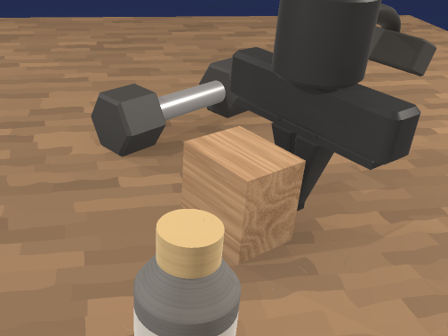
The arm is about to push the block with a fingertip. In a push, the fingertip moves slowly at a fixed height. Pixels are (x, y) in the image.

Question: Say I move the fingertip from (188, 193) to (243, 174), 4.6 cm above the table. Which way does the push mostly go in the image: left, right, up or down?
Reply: right

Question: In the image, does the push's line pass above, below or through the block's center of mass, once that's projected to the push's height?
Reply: Through it

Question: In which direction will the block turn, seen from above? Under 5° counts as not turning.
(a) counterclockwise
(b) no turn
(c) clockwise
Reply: b
